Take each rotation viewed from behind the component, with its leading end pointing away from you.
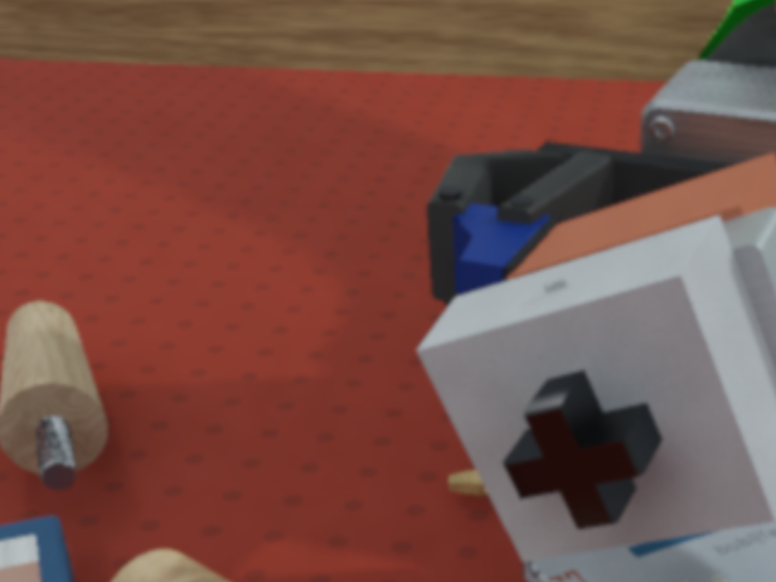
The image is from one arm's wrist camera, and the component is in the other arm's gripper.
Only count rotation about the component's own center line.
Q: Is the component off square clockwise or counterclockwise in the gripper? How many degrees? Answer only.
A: Clockwise, 25 degrees
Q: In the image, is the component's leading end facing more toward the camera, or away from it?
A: Toward
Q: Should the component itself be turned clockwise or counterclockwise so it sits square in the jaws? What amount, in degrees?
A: Counterclockwise, 25 degrees
